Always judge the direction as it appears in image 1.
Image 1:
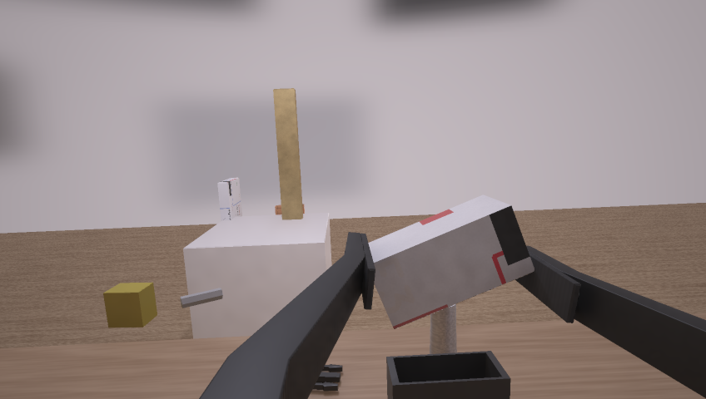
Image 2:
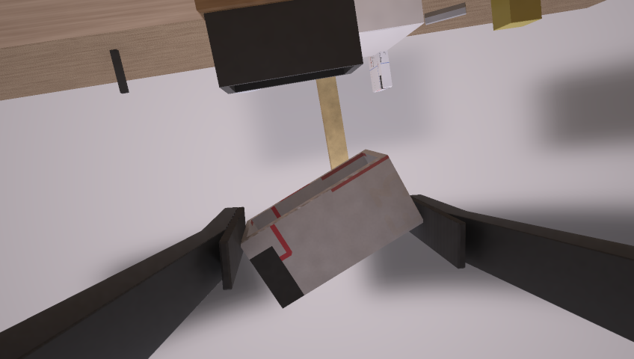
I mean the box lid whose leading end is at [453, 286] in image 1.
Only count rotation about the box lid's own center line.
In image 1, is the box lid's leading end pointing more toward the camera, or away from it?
Away
